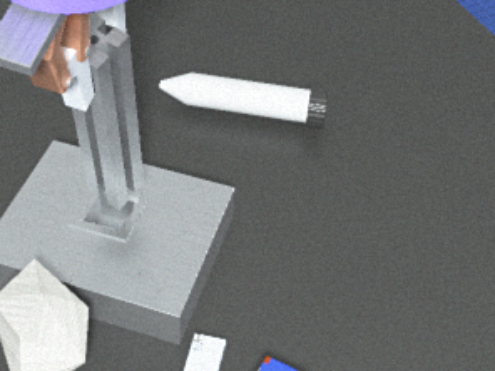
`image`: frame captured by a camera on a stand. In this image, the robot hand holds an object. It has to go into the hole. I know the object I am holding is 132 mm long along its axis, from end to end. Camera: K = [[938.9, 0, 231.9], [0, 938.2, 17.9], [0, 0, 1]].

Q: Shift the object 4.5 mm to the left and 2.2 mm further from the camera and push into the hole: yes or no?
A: No. Tilt the object's top 2 deg to the right and 16 deg further from the camera, pivoting on its tip. Twist it 17 deg anticlockwise, as seen from its top. Then make that move, and push it straight in.
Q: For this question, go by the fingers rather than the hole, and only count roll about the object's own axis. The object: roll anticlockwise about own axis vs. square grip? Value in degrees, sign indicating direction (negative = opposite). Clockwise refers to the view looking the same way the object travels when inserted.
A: -17
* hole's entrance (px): (109, 208)
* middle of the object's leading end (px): (116, 185)
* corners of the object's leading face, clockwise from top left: (113, 161), (143, 182), (119, 211), (88, 189)
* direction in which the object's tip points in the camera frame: [-0.03, 0.59, 0.81]
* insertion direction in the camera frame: [-0.03, 0.79, 0.61]
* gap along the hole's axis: 19.3 mm
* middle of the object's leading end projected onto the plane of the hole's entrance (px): (118, 210)
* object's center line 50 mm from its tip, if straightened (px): (111, 115)
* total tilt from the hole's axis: 16 deg
